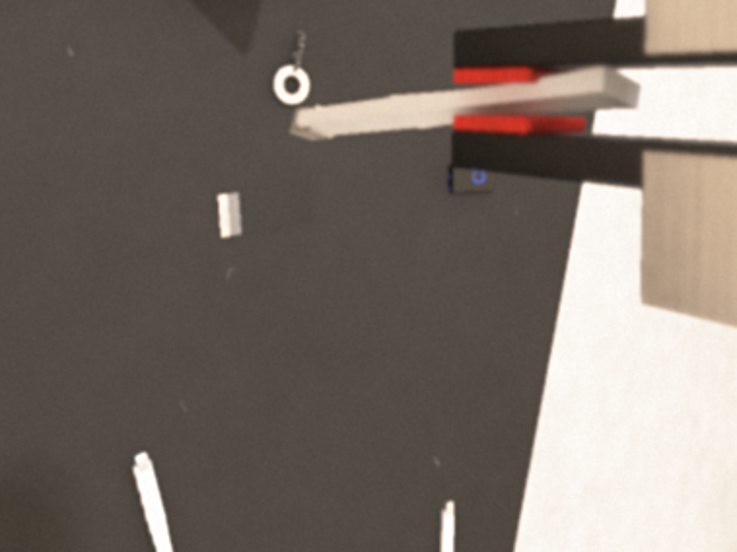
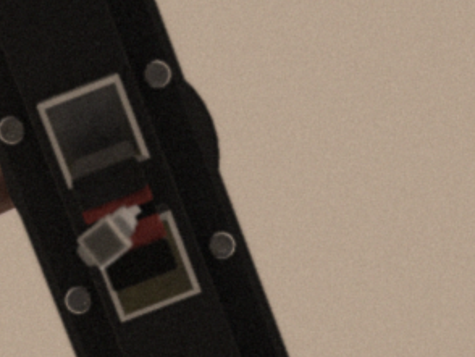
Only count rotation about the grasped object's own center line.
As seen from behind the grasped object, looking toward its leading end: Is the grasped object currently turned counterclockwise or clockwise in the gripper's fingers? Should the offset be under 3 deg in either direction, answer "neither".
Clockwise
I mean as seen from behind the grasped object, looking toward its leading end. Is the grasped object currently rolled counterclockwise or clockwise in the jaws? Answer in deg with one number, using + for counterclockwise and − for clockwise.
-18
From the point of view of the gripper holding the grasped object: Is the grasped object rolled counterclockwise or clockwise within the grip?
Clockwise
